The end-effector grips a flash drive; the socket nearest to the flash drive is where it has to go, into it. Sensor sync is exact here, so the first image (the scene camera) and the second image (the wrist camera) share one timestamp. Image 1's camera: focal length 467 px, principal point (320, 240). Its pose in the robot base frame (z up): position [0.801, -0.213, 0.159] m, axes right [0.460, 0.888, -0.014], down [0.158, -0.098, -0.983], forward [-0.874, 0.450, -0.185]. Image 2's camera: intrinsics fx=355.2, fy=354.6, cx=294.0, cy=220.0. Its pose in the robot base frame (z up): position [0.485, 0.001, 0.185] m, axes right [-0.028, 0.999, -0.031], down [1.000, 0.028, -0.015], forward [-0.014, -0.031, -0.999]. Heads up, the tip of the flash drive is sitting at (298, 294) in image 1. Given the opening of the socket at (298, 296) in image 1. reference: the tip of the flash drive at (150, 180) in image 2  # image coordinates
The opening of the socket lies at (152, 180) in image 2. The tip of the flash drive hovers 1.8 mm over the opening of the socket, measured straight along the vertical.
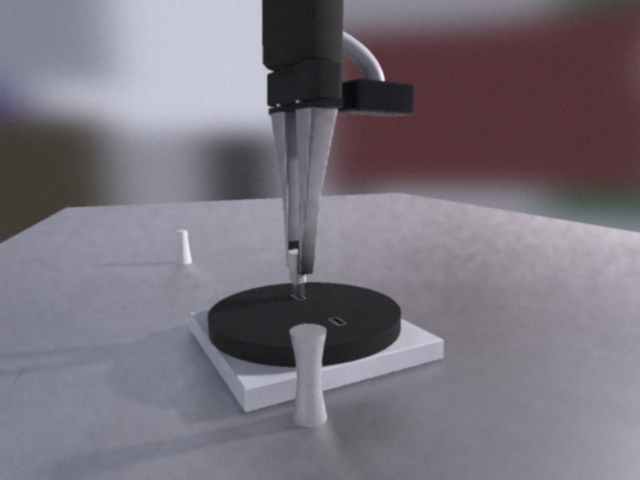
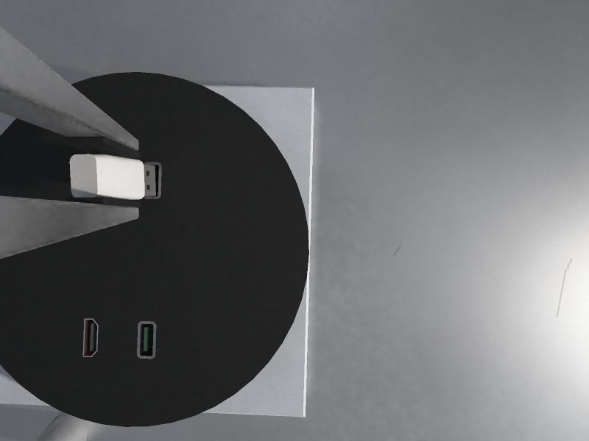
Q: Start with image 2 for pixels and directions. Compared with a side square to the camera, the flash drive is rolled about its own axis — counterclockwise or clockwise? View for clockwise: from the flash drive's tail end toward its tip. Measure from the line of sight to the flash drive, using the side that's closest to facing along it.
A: counterclockwise
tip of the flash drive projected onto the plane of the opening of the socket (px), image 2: (152, 181)
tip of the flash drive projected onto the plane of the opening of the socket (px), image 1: (299, 297)
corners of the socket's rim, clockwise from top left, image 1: (292, 295), (298, 294), (304, 298), (299, 299)
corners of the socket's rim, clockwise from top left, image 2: (146, 164), (159, 165), (158, 196), (145, 196)
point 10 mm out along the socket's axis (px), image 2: (140, 177)
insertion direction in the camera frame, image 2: [0.03, 0.01, 1.00]
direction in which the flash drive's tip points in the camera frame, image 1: [0.06, 0.95, 0.31]
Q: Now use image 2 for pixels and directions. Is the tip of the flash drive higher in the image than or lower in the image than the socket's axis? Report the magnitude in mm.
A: 0 mm
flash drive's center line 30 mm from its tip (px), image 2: (99, 177)
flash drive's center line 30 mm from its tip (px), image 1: (296, 260)
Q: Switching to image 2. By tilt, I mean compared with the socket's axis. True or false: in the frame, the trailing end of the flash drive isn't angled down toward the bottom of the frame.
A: False
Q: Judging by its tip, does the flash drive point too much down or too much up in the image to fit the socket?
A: up
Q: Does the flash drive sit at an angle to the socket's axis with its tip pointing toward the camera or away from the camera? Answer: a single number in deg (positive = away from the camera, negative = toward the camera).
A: -4
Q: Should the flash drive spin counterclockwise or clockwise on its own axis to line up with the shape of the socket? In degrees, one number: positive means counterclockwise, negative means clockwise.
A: -2
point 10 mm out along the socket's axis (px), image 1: (298, 285)
